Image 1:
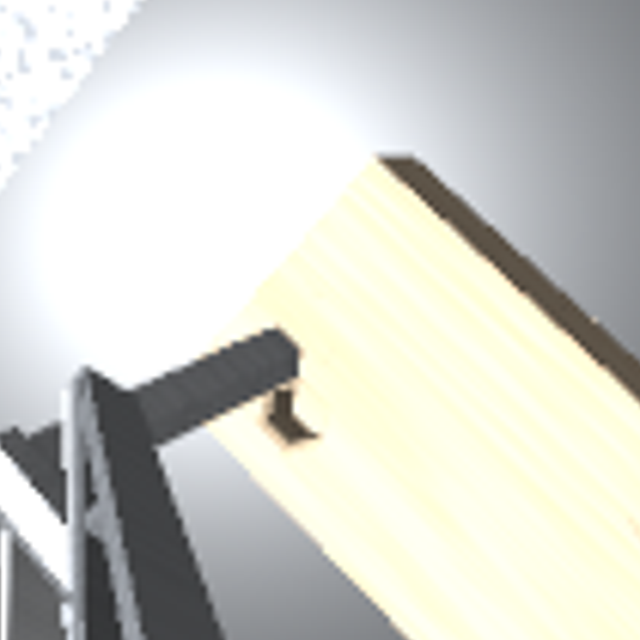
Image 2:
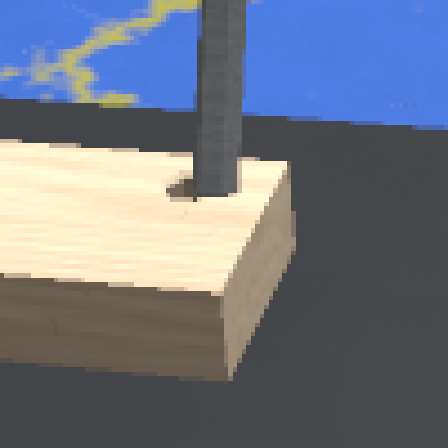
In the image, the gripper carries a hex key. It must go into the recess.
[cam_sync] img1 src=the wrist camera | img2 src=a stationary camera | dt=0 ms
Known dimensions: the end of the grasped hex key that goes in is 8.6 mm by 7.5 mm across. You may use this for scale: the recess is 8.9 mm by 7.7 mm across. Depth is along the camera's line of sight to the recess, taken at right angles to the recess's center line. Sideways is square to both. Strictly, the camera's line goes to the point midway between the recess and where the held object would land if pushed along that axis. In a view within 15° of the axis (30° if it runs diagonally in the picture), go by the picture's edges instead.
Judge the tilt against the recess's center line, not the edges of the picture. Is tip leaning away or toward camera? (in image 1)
toward
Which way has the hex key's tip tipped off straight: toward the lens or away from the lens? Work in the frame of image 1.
Toward the lens, by 15°.
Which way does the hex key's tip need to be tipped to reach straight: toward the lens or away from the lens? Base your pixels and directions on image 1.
Away from the lens, by 15°.
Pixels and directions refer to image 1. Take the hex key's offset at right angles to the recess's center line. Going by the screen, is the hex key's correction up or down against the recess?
The correction is down on the screen.
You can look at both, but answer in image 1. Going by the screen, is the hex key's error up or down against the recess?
The error is up on the screen.
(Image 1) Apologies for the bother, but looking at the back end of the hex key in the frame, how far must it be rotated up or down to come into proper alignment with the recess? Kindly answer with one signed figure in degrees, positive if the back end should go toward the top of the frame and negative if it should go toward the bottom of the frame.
+3°
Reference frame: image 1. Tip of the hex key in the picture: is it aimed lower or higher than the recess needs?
higher
